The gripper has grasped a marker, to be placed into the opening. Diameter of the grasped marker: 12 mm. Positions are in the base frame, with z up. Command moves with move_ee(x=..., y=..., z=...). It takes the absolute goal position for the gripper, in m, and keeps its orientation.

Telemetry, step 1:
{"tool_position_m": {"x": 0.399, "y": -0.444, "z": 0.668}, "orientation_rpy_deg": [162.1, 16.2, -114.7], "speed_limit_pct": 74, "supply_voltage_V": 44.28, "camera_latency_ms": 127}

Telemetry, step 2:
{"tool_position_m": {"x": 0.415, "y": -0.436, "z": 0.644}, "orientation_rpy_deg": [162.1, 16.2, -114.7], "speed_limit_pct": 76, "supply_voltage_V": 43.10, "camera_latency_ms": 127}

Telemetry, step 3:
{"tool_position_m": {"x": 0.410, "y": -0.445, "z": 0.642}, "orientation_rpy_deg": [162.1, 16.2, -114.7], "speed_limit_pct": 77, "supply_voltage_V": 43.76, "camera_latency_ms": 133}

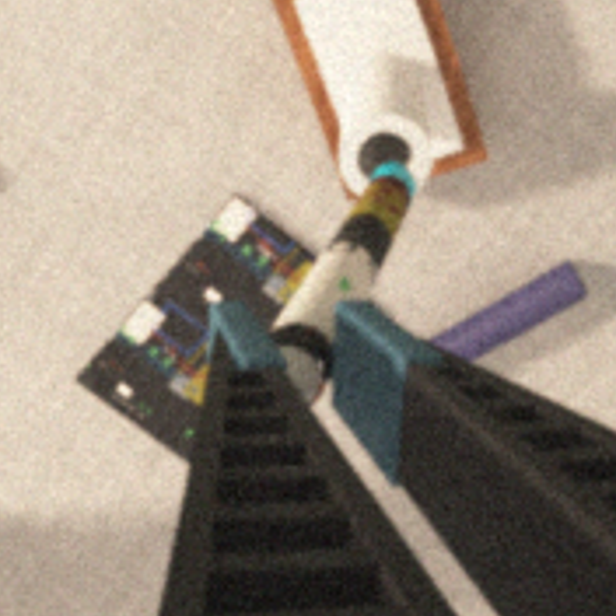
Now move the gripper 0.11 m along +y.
move_ee(x=0.410, y=-0.335, z=0.642)
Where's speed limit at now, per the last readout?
77%
